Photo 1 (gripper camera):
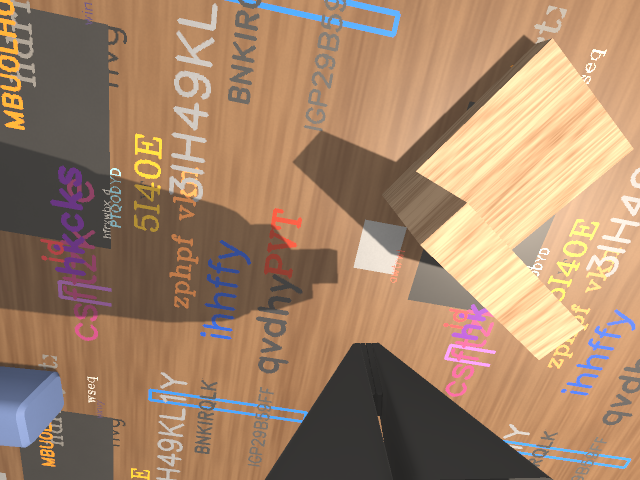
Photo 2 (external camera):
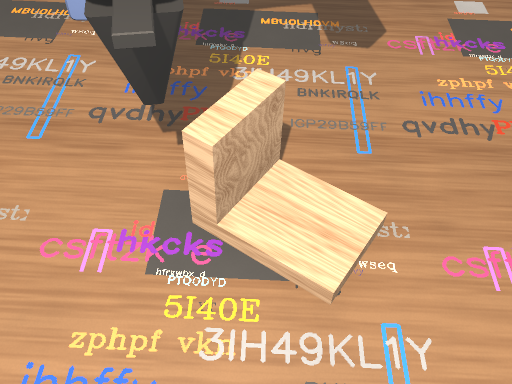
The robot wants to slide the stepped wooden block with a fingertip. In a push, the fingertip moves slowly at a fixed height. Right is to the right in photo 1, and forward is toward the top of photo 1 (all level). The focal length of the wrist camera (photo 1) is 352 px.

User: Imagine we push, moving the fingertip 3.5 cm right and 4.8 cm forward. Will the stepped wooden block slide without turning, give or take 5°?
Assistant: No
